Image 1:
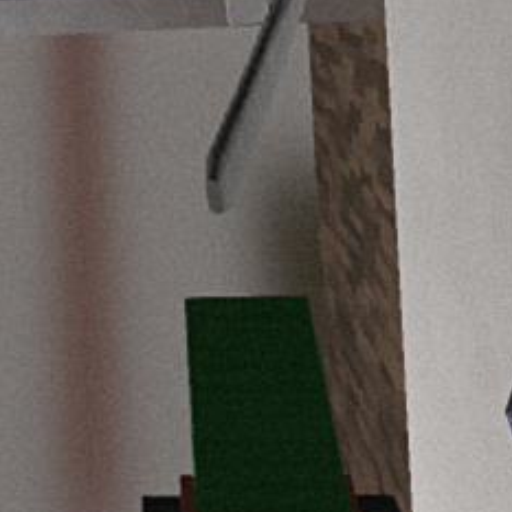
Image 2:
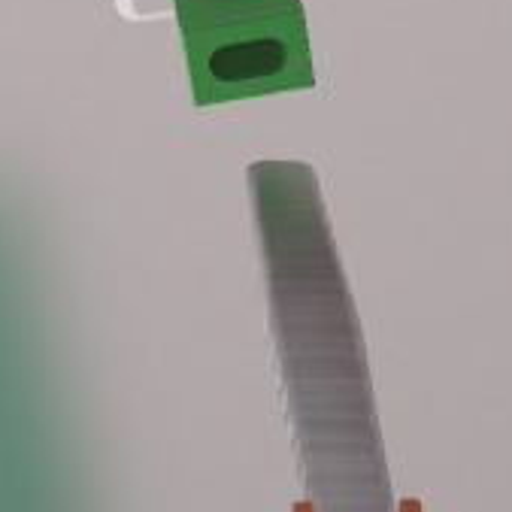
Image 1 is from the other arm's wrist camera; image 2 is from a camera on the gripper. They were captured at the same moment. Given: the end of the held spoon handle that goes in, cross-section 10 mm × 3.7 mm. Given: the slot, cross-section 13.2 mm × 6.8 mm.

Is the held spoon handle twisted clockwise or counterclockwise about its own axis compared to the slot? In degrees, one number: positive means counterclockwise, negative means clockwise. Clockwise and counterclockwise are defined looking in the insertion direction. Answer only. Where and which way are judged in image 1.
-9

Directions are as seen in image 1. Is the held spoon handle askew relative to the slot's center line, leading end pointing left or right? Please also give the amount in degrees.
Left, 18°

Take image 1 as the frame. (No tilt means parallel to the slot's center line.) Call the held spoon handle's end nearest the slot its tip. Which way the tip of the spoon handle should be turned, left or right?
It should be turned to the right.

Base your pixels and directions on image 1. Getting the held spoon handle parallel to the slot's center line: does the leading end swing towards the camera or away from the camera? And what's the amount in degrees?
Away, 5°

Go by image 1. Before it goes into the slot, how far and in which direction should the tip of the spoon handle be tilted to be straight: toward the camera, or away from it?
5° away from the camera

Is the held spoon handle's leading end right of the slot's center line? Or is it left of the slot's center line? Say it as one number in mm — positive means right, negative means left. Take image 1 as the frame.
-2

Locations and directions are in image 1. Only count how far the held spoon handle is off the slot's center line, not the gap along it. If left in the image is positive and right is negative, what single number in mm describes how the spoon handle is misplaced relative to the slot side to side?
+2 mm
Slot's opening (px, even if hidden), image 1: x=245, y=357
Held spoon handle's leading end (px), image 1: x=214, y=197
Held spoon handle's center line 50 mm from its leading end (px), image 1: x=277, y=35
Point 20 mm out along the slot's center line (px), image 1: x=231, y=237
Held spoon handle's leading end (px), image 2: x=278, y=167
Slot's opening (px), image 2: x=248, y=60
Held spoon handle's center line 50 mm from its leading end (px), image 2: x=306, y=301
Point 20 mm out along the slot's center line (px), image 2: x=267, y=126
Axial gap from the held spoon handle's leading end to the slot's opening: 28 mm
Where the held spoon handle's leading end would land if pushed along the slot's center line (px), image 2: x=250, y=69
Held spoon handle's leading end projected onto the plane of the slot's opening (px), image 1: x=231, y=357

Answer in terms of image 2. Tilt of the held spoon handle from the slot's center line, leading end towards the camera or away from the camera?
Away

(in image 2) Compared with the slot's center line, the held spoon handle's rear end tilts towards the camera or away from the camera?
Towards

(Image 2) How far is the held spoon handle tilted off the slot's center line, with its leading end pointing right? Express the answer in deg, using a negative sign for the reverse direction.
+1
